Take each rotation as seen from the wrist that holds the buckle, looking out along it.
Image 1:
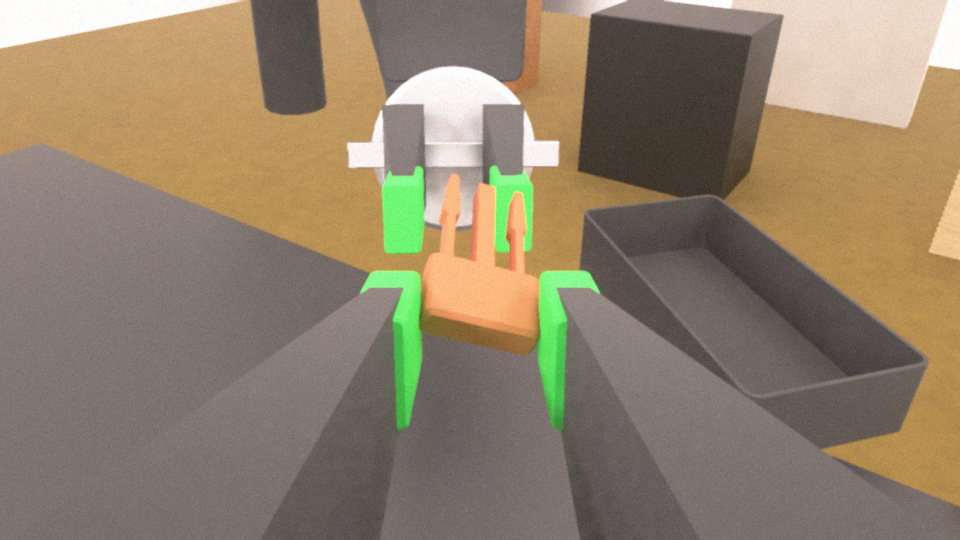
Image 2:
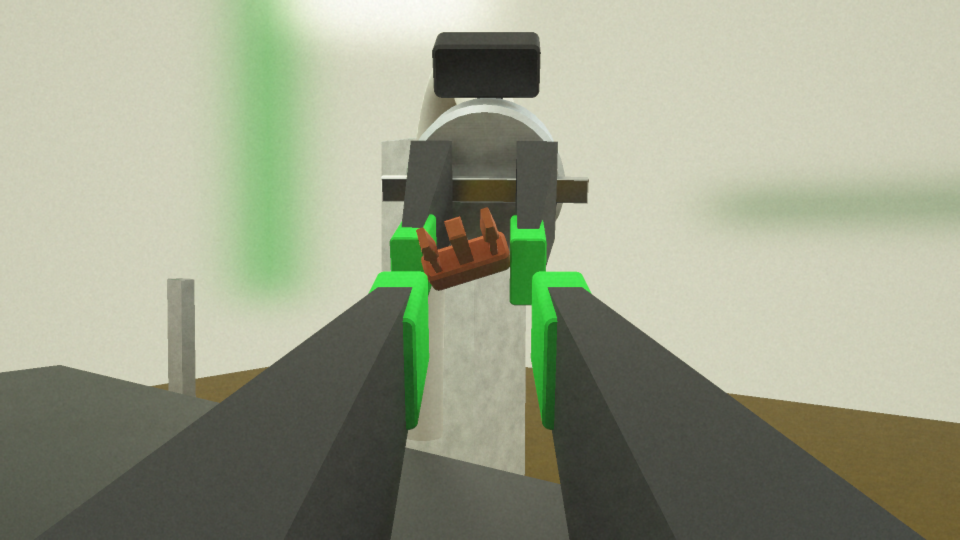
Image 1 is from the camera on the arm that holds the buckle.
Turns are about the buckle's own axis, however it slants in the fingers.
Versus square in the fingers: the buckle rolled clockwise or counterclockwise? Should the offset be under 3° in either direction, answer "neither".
Clockwise
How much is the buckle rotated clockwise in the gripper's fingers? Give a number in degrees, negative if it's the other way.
18
